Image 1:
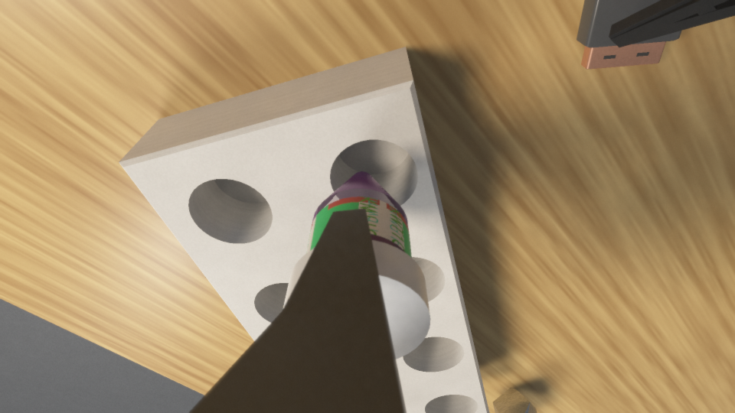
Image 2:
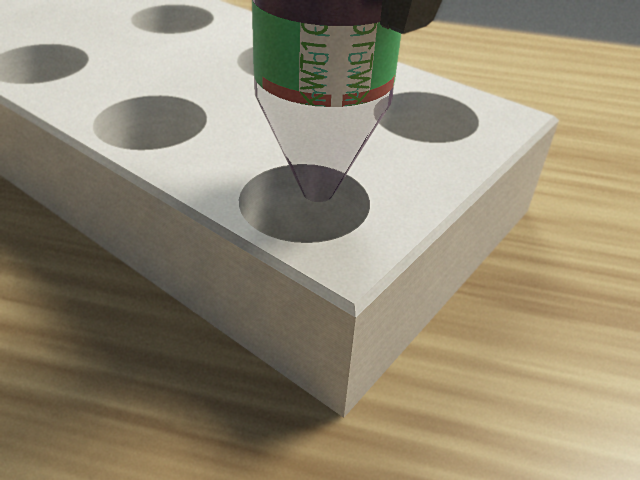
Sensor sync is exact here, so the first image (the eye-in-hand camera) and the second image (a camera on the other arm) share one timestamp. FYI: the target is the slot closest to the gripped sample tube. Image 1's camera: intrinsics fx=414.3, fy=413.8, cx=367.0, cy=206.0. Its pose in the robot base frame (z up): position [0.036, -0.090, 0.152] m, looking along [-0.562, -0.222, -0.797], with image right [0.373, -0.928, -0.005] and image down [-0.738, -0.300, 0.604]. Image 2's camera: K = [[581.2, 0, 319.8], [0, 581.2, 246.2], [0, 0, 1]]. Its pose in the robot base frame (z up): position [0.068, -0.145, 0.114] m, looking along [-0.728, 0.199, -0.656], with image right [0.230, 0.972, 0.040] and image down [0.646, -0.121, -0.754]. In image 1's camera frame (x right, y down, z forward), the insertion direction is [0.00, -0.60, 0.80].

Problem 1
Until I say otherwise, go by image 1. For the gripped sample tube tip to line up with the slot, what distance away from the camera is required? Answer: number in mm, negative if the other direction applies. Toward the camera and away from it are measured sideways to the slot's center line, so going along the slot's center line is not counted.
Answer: -0.4

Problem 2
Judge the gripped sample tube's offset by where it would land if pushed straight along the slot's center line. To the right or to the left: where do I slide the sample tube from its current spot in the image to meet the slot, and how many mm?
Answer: To the right, 4.0 mm

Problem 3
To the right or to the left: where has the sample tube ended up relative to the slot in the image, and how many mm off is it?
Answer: To the left, 4.0 mm
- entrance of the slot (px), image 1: (373,178)
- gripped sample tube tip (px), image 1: (362,180)
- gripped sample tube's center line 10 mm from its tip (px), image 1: (361,197)
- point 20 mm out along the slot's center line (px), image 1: (374,215)
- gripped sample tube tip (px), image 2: (318,193)
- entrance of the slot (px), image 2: (304,200)
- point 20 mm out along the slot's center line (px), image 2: (306,121)
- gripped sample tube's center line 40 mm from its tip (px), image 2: (327,17)
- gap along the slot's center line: 0.2 mm
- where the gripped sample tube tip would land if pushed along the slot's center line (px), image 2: (317,193)
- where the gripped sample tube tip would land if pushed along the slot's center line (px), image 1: (362,179)

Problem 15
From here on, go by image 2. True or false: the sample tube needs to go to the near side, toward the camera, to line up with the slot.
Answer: True
